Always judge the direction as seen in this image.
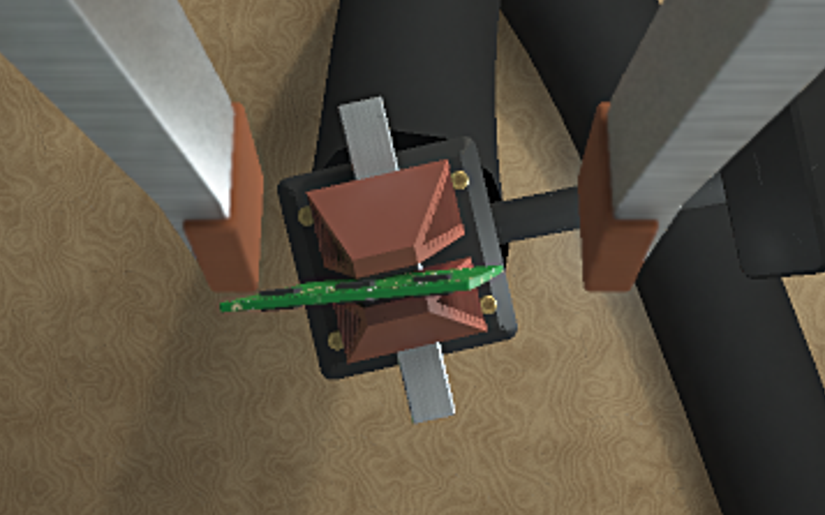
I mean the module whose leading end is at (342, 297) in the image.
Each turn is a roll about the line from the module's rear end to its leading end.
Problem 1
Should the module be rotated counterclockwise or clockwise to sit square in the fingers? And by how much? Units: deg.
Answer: Counterclockwise, 7°
